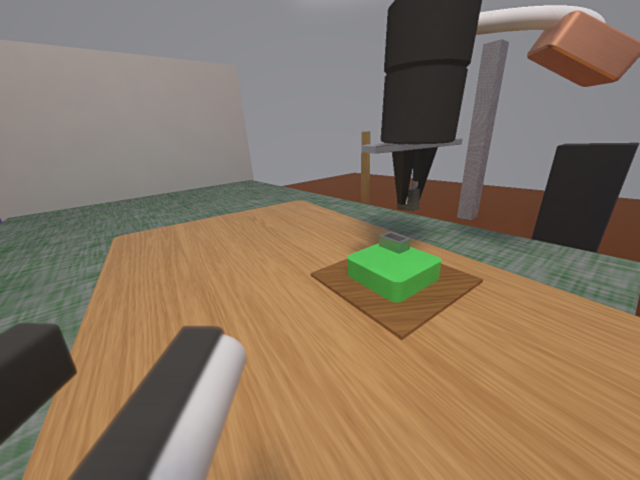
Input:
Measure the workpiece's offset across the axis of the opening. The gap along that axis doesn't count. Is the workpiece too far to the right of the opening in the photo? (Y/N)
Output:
Y
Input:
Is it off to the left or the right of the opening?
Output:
right
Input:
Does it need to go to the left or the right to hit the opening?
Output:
left
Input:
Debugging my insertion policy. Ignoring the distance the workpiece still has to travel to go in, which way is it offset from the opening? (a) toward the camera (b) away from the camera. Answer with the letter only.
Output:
b
